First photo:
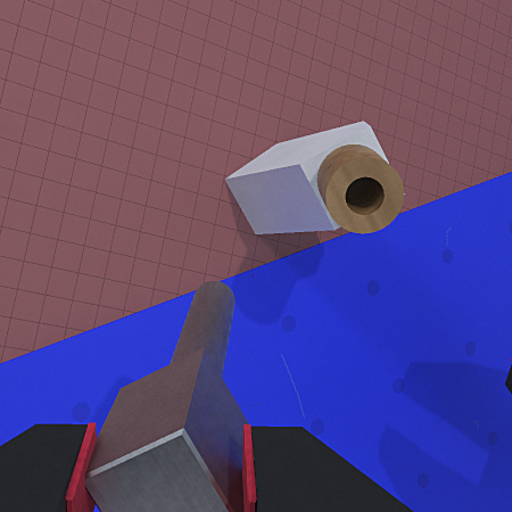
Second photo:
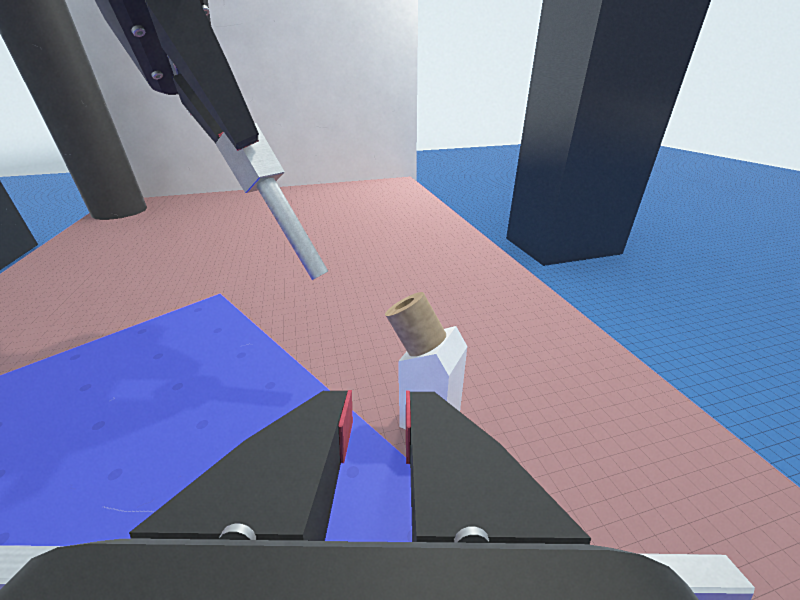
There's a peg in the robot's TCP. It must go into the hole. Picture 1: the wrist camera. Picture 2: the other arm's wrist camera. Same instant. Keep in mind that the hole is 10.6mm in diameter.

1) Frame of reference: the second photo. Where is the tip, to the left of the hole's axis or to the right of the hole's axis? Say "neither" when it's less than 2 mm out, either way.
left
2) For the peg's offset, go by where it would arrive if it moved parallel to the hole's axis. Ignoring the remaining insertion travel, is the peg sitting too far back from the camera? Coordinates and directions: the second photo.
Yes.
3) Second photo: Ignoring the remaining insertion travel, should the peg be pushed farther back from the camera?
No.
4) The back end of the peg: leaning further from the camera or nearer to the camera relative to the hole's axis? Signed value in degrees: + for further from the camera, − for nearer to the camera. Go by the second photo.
3
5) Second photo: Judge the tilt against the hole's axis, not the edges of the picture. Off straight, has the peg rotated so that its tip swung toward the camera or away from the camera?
Toward the camera
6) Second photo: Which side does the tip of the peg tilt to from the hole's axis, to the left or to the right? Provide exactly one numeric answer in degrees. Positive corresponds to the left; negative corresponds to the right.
1
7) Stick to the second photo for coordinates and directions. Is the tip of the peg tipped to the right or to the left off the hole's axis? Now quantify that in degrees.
left, 1°
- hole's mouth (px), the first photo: (364, 196)
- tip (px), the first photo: (214, 300)
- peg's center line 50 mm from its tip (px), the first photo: (190, 392)
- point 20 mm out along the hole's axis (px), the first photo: (378, 213)
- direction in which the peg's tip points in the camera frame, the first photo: [0.09, -0.24, 0.97]
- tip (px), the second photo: (320, 275)
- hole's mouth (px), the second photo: (404, 303)
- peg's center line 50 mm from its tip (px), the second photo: (271, 192)
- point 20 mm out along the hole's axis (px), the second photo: (383, 267)
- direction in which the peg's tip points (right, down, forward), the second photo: [0.48, 0.86, 0.15]
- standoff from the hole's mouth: 30 mm
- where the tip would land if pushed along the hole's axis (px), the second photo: (348, 321)
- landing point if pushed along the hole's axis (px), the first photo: (217, 263)
